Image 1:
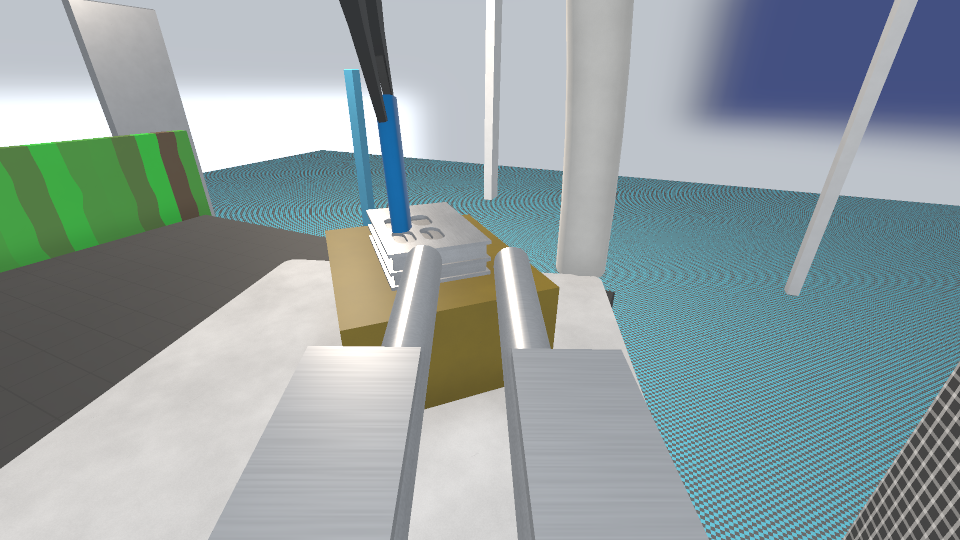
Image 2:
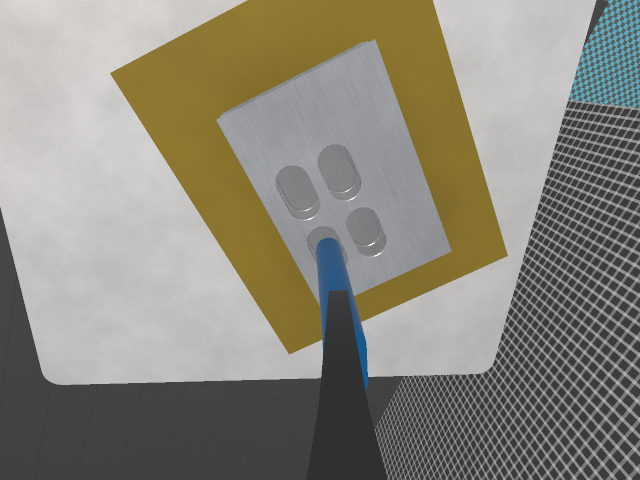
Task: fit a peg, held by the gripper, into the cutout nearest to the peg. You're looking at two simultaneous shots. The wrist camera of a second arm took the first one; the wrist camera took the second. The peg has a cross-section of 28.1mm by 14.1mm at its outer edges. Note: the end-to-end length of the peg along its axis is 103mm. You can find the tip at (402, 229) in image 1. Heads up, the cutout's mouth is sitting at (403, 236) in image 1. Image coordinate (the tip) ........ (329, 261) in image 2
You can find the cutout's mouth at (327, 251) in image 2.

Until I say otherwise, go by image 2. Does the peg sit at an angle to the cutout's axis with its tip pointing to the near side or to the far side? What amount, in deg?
far side, 8 degrees
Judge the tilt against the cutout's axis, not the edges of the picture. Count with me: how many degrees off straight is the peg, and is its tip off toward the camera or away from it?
8 degrees, away from the camera.
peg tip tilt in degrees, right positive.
2
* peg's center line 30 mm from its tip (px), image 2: (332, 281)
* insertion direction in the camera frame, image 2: [-0.11, -0.39, 0.91]
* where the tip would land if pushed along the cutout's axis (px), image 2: (327, 255)
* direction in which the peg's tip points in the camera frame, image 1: [0.06, 0.95, 0.31]
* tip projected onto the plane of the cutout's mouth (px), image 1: (403, 237)
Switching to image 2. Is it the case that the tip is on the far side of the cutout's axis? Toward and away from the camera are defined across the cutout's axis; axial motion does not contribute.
yes
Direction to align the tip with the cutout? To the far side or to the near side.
near side
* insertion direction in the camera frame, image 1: [-0.01, 0.90, 0.43]
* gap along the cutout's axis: 8 mm
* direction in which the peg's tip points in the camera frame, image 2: [-0.03, -0.28, 0.96]
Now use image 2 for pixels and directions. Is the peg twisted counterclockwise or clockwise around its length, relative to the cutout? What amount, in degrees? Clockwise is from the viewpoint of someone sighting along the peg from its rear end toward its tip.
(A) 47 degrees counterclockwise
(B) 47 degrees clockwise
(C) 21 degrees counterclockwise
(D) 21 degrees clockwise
D
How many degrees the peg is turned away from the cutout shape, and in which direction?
21° clockwise
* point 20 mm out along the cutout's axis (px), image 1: (402, 214)
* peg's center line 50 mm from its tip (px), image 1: (394, 168)
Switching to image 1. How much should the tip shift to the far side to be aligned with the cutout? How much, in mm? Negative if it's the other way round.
3
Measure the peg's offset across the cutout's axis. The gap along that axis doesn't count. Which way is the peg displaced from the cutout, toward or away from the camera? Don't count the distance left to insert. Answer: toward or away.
toward
